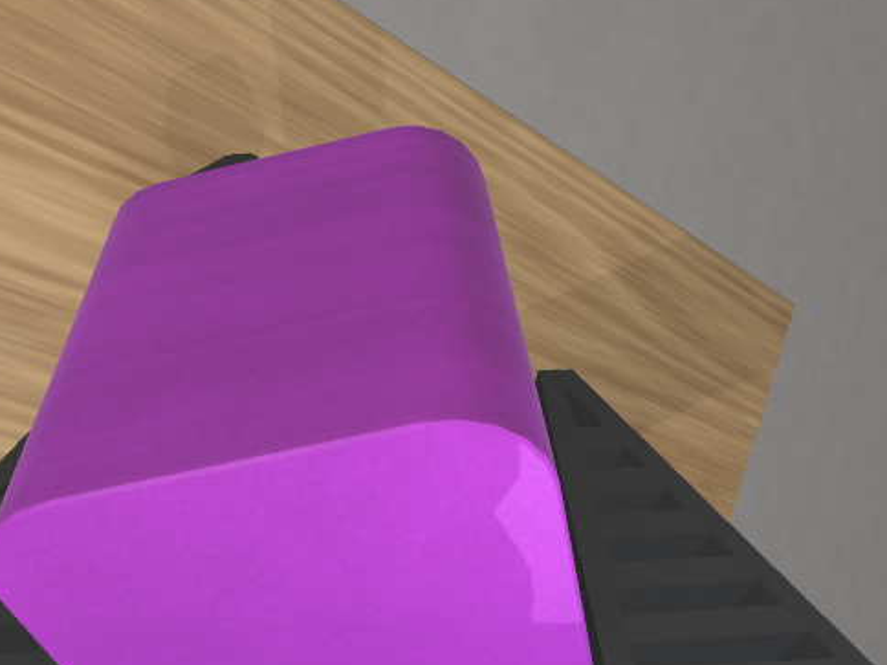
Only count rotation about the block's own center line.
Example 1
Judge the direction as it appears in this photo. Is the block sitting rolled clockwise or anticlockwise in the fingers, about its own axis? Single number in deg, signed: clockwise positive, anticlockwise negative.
-15
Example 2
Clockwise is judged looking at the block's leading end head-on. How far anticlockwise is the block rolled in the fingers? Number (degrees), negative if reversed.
-15
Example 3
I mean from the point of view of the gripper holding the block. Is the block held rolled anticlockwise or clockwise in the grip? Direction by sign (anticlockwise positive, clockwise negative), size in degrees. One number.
15
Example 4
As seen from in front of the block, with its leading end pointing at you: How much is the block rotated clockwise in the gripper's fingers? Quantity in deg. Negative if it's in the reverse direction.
15
